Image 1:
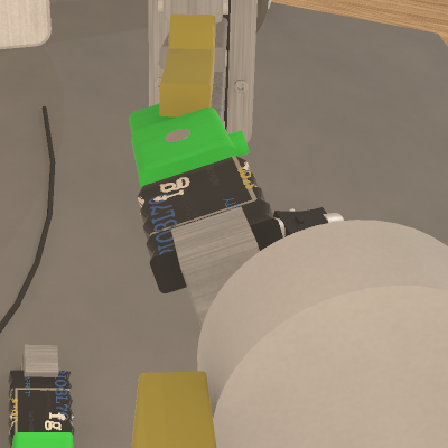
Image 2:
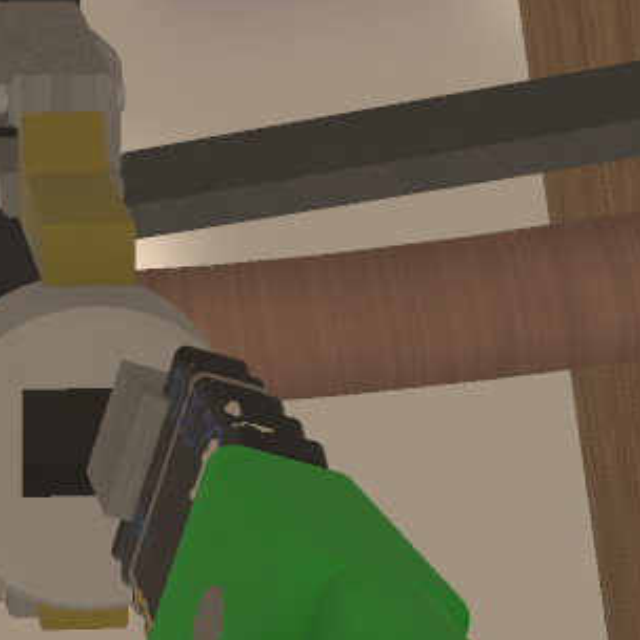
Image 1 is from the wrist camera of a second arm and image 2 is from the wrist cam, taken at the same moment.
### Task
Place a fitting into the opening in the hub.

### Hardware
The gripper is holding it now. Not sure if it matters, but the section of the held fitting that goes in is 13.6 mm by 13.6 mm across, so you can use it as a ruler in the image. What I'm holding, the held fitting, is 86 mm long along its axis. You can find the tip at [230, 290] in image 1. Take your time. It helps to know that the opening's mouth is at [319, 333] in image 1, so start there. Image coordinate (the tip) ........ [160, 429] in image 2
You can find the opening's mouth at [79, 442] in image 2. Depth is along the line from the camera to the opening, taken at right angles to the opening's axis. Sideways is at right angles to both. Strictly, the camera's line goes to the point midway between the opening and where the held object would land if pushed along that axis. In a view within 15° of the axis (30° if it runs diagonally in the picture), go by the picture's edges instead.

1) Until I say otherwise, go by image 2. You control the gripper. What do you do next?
Swing the fitting's back end 2 degrees away from the camera, pivoting on its tip. Roll it 17 degrees counterclockwise, as seen from its back end. Move the fitting 9.6 mm left and 6.5 mm away from the camera. Then guide it straight in.
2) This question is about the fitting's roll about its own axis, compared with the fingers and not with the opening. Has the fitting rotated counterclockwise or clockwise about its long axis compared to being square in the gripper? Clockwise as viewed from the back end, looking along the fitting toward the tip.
Clockwise
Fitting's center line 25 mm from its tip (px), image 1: [206, 221]
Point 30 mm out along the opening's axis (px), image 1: [278, 231]
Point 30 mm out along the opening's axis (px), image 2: [115, 542]
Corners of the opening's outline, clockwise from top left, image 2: [22, 389], [137, 387], [135, 494], [22, 497]
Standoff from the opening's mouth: 21.4 mm
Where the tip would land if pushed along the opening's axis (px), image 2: [129, 370]
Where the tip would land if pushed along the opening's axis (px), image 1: [250, 371]
